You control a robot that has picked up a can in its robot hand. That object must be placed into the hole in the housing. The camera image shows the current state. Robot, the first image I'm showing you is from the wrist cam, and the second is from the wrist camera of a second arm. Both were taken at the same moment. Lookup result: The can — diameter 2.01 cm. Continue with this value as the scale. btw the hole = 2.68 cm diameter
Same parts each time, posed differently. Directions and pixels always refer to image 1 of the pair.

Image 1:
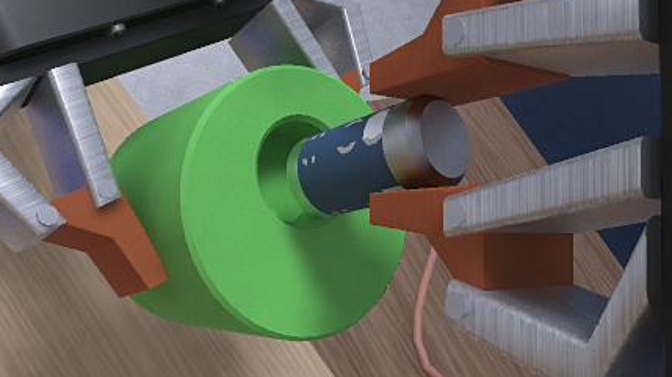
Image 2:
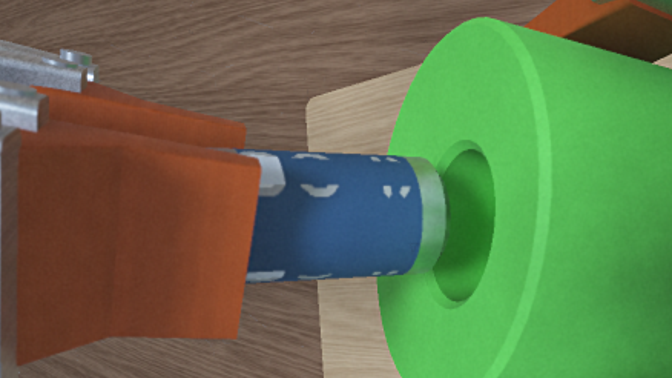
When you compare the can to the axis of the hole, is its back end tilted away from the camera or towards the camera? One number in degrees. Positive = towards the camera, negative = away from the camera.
-6

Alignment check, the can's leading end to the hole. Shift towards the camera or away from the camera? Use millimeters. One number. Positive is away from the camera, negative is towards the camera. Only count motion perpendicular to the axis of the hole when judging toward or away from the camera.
1.1
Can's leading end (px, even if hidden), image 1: (312, 179)
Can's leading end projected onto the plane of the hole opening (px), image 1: (303, 181)

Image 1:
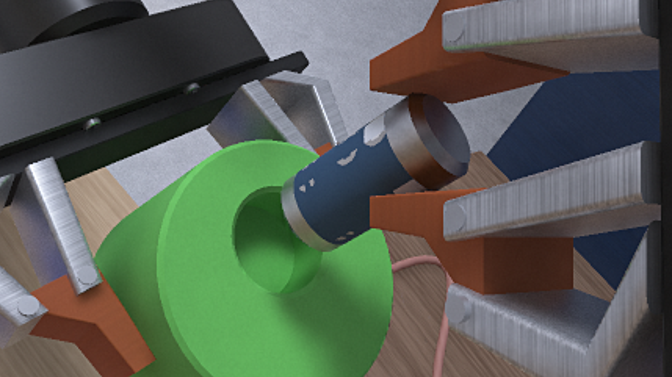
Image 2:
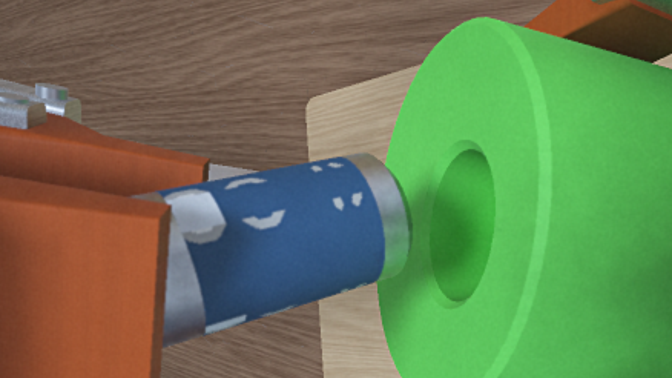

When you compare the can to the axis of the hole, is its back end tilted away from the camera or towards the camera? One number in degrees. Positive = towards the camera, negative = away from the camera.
-19

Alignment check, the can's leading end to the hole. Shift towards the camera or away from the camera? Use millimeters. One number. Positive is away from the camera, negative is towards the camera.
0.5
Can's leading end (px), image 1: (306, 217)
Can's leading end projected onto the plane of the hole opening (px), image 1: (276, 230)
